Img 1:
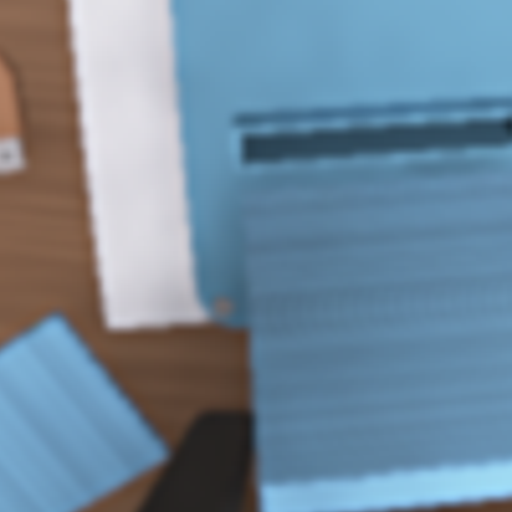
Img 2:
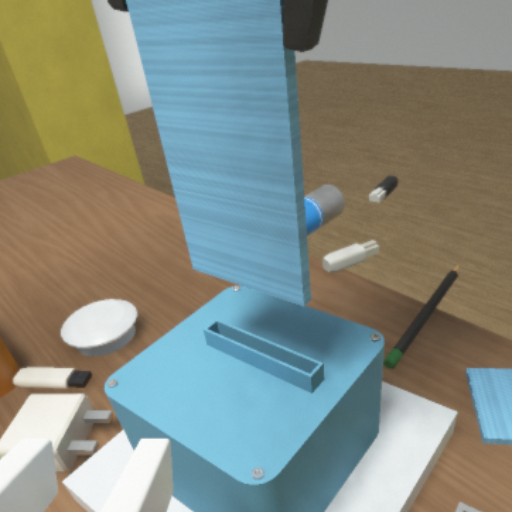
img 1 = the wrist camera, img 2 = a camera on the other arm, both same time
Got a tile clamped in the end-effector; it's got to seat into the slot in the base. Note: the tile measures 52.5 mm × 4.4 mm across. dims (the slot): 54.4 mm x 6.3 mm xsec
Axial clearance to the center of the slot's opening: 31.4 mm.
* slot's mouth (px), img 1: (381, 140)
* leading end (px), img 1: (396, 190)
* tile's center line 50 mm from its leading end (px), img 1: (441, 318)
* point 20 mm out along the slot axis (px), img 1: (393, 175)
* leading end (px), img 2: (248, 283)
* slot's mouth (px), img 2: (259, 345)
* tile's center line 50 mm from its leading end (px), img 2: (224, 144)
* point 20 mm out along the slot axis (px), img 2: (252, 306)
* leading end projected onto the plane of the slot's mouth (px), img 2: (258, 347)
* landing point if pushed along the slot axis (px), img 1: (376, 133)
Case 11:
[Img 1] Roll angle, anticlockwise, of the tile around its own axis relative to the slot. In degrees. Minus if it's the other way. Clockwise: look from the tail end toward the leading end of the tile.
1
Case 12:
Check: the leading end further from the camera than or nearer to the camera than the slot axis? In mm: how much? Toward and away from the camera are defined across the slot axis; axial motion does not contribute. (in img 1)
nearer, 1.5 mm
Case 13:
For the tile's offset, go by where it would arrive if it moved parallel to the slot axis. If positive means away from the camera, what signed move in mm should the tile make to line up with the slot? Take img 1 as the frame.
+1.5 mm
